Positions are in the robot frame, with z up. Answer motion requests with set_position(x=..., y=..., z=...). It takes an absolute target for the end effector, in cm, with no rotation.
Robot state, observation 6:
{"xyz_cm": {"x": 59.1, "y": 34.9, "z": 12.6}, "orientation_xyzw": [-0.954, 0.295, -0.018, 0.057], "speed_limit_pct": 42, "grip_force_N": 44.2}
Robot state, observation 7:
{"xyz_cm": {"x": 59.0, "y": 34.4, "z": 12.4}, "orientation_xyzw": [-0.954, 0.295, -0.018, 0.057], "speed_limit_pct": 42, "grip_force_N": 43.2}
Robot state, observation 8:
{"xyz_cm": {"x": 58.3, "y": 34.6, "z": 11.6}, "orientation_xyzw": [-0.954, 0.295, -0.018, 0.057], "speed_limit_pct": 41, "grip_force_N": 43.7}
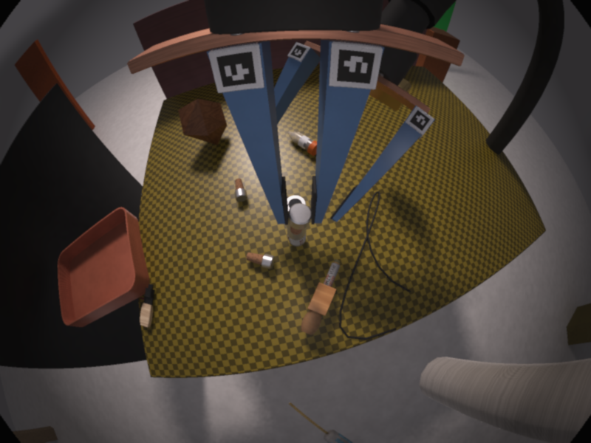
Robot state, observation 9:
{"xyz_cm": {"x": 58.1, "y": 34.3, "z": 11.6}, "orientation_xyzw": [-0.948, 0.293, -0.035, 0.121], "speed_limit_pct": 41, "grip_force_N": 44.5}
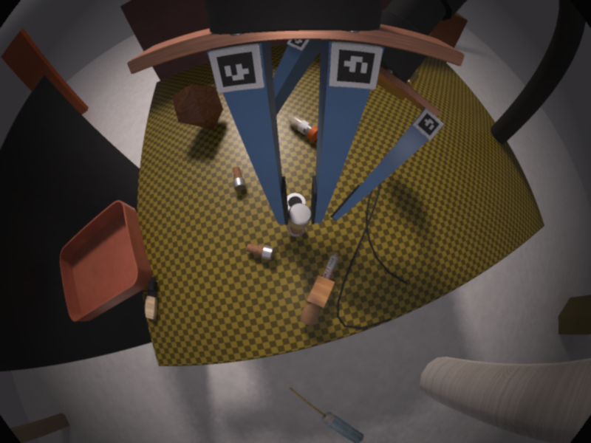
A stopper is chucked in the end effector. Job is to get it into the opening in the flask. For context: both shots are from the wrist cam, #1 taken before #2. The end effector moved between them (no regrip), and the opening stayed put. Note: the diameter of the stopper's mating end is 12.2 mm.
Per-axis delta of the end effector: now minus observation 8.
{"x": -0.2, "y": -0.3, "z": 0.0}

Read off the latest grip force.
44.5 N
